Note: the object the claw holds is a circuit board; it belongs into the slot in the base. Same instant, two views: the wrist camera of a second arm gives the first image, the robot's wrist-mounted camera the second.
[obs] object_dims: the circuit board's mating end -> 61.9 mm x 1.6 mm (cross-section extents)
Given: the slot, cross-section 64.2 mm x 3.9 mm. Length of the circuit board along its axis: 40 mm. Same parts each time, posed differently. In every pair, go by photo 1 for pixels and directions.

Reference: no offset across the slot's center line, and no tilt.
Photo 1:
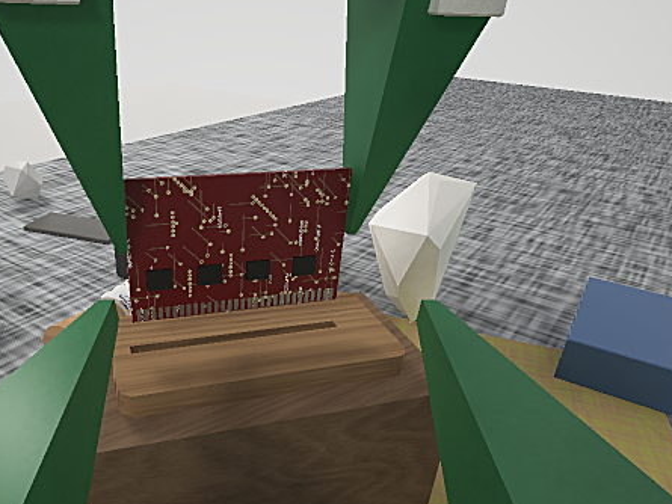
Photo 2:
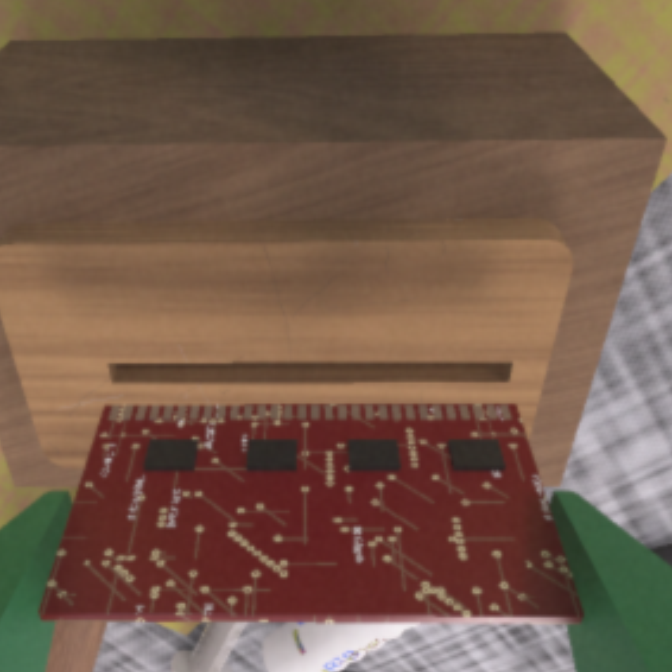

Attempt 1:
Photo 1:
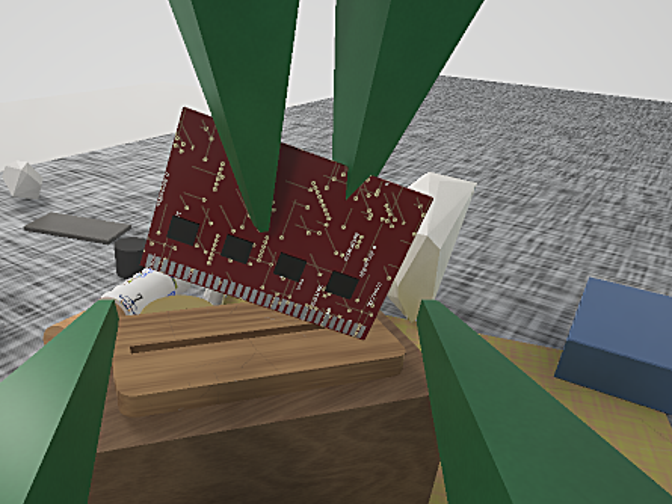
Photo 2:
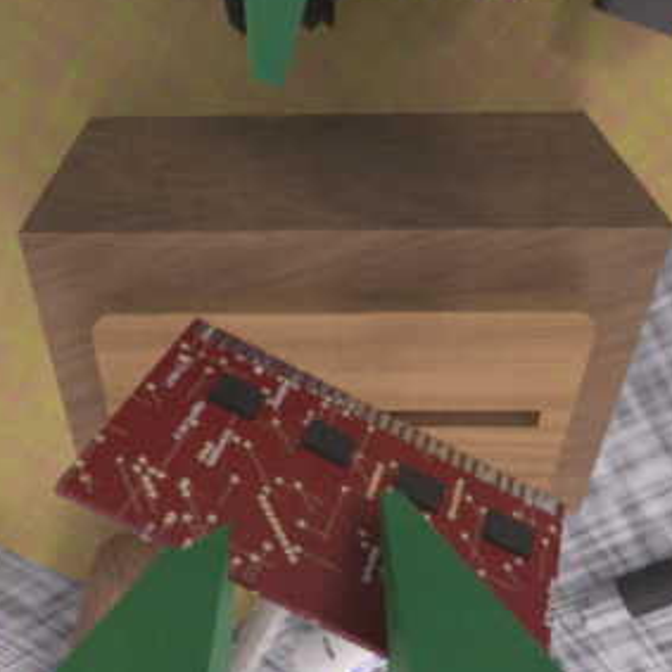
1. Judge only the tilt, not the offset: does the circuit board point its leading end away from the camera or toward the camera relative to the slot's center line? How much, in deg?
Toward, 4°
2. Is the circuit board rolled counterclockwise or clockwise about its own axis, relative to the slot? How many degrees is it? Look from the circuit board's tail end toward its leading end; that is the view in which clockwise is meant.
Clockwise, 21°
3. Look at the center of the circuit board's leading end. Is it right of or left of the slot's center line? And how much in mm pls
Right, 4.3 mm
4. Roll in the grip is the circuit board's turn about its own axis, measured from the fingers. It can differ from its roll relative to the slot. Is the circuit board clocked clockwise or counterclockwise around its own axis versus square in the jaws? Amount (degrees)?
Clockwise, 21°
